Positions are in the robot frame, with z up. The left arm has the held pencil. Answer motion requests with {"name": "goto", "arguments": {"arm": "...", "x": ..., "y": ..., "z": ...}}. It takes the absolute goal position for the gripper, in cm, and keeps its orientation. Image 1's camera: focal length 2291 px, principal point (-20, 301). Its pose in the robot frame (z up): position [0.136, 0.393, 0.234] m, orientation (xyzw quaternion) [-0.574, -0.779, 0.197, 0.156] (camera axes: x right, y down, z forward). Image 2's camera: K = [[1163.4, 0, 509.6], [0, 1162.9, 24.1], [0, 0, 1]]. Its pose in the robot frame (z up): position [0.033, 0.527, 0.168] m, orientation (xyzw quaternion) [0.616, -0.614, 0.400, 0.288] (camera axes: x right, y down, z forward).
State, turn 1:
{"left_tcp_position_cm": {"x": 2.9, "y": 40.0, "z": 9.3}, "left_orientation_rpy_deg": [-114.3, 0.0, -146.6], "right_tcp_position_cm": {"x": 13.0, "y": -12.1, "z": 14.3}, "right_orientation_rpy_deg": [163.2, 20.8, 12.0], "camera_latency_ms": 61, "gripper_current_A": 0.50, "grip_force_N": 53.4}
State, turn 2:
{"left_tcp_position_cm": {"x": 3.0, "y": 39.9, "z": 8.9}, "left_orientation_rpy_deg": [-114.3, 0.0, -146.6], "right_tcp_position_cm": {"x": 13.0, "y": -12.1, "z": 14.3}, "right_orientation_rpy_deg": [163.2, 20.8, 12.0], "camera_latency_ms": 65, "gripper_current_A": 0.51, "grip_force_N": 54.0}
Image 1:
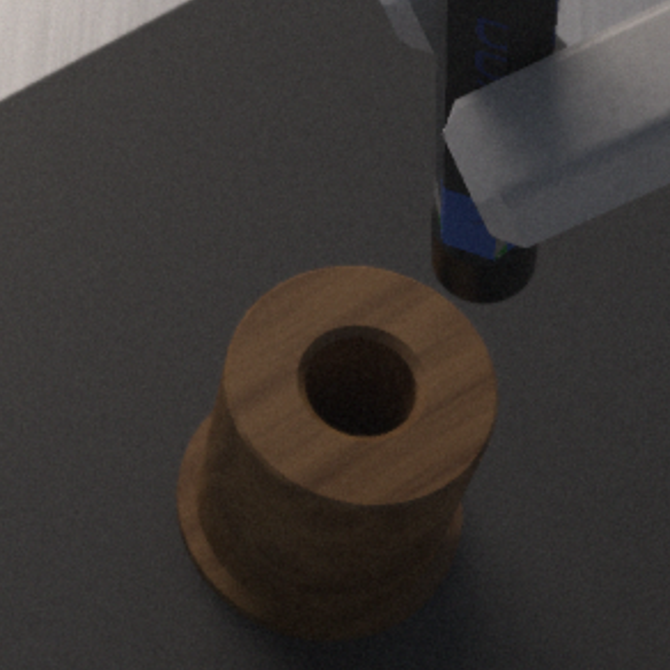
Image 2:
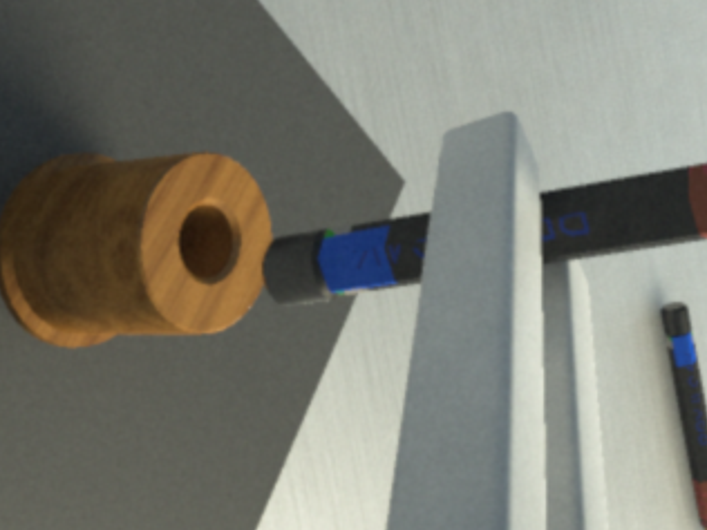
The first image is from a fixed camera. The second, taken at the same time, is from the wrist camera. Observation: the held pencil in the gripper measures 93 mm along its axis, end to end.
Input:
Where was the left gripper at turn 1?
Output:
{"x": 2.9, "y": 40.0, "z": 9.3}
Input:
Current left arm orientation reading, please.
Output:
[-114.3, 0.0, -146.6]
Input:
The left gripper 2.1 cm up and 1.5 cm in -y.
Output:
{"name": "goto", "arguments": {"arm": "left", "x": 3.0, "y": 38.4, "z": 11.0}}
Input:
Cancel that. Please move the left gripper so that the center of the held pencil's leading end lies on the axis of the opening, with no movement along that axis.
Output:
{"name": "goto", "arguments": {"arm": "left", "x": 3.4, "y": 39.2, "z": 8.9}}
